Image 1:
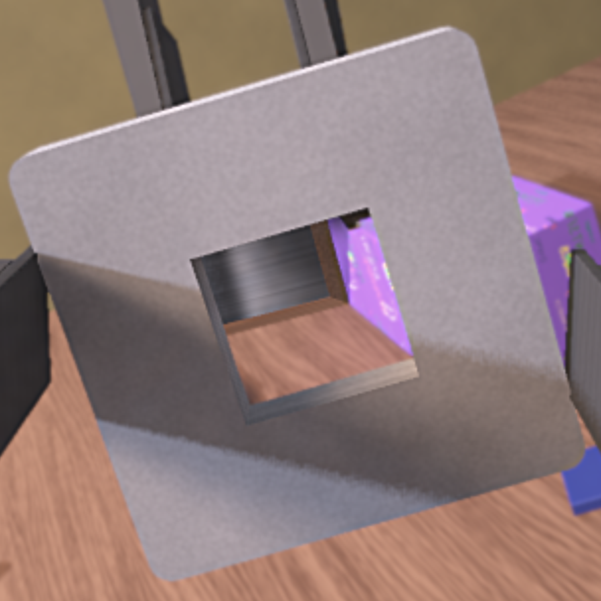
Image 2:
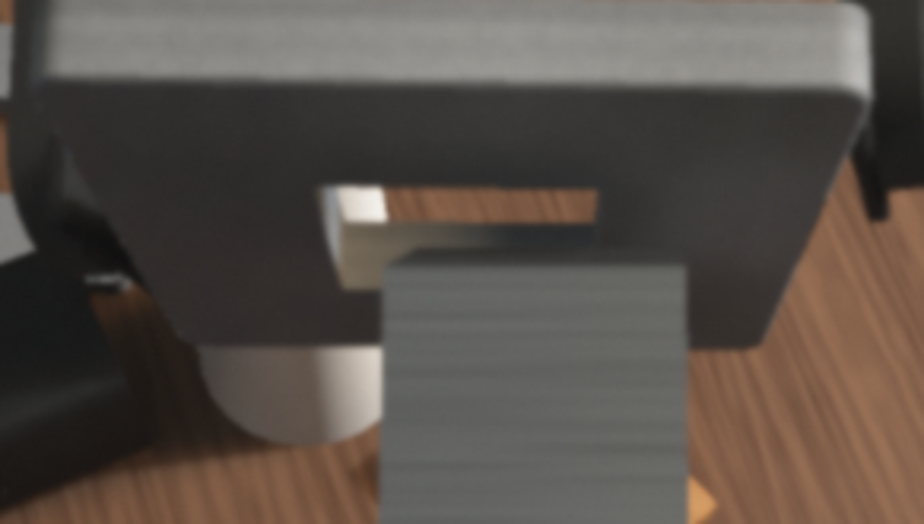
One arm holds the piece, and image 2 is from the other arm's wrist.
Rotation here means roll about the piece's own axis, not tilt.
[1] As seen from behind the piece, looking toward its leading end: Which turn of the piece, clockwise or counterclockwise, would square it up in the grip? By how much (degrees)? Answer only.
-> clockwise, 17°
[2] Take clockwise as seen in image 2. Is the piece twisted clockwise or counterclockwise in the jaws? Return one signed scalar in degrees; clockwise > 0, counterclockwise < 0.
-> 17
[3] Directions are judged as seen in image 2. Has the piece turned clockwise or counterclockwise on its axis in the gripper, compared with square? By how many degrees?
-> clockwise, 17°
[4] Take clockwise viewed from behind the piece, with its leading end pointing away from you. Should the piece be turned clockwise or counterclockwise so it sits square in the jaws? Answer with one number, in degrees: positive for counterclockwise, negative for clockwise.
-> -17
